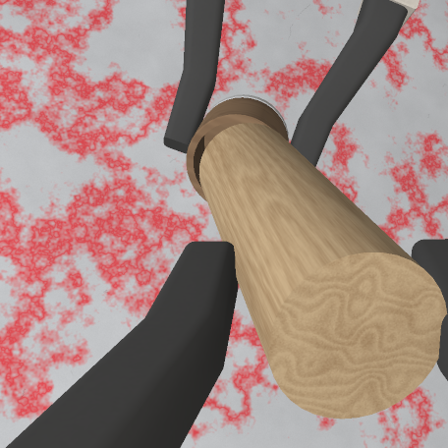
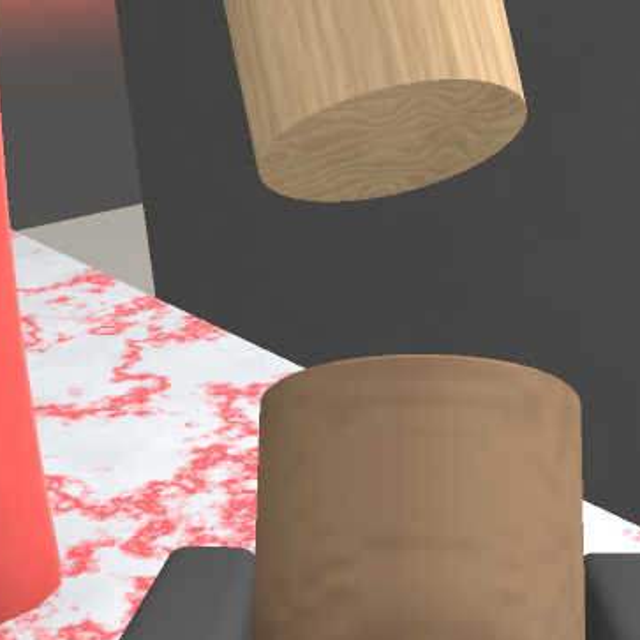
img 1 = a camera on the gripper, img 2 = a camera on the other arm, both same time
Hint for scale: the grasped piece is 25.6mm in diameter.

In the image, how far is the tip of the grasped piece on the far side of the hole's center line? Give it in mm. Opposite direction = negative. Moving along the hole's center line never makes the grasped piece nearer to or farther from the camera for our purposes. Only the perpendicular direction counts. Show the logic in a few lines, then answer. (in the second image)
The second image: tip at [392, 146], hole at [418, 405]
The first image: tip at [248, 171], hole at [236, 165]
Let g be the gap along the axis, d the offset away from the second image's camera, and s the offset to the right in the second image
s ≈ -2.7 mm
In the second image it looks 24.1 mm out along the axis: 0.96 g - 0.29 d = 24.1
In the first image it looks 0.8 mm out along the axis: 0.3 g + 0.95 d - 0.09 s = 0.8
Solving: g = 23.1 mm, d = -6.7 mm
Answer: -6.7
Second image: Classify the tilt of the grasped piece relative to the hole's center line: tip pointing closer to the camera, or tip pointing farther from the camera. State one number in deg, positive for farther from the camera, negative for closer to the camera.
7
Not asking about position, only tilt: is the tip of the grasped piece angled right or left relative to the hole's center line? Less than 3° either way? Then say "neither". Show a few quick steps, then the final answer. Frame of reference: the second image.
Tip at [392, 146]
10 mm back along its center line: [370, 45]
If it were straight, that would be at [393, 50]
The difference has a component of 22.3 px left
At about 10.53 px/mm, that's 22.3 / 10.53 = 2.1 mm
Its back end leans asin(2.1 / 10) = 12° that way, so its tip points right
Answer: right
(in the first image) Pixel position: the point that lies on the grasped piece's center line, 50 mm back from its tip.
[294, 240]
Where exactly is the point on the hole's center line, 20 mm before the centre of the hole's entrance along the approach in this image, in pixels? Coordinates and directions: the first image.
[230, 186]
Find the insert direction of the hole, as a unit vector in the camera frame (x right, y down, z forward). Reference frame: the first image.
[0.01, -0.38, 0.93]
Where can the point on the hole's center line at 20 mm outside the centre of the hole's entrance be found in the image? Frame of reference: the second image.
[420, 211]
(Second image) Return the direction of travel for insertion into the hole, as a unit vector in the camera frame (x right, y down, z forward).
[-0.02, 0.98, -0.18]
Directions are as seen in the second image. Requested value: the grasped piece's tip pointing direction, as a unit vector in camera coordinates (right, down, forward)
[0.20, 0.98, -0.06]
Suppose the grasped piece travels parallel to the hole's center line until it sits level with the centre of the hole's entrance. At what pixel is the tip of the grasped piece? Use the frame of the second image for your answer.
[389, 383]
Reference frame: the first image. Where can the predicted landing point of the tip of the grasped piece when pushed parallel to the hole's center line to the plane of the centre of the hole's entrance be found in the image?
[253, 147]
